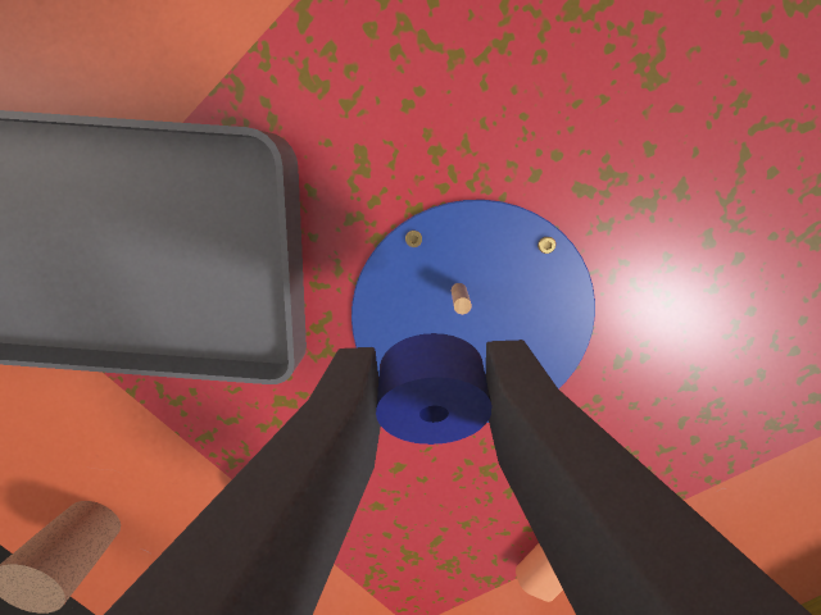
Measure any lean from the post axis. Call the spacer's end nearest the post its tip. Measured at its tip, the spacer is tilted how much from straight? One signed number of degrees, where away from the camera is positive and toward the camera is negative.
-20°

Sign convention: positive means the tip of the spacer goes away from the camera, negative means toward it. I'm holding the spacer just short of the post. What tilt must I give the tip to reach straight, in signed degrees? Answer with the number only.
20

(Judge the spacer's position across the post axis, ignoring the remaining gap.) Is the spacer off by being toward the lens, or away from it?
Away from the lens, 1.7 mm.

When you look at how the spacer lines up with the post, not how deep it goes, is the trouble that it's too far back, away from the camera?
Yes

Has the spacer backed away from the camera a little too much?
Yes

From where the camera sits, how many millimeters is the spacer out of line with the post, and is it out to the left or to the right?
12.2 mm, to the left
